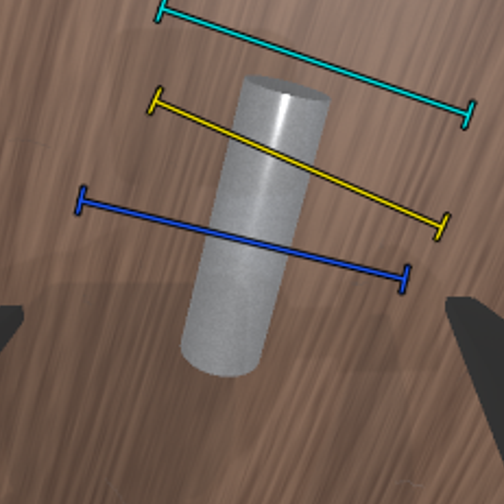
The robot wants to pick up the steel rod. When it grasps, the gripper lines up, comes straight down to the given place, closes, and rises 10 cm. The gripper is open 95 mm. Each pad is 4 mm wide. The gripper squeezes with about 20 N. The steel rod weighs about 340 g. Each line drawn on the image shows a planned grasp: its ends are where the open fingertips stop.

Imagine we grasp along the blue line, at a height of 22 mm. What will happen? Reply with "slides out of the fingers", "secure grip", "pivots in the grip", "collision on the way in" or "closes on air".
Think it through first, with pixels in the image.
Open fingertips: [80, 200] and [404, 279]
Way in: clear.
The fingers overlap it by 3 mm from their tips.
They meet a corner or a slope.
That's too steep for friction to hold.
Answer: slides out of the fingers
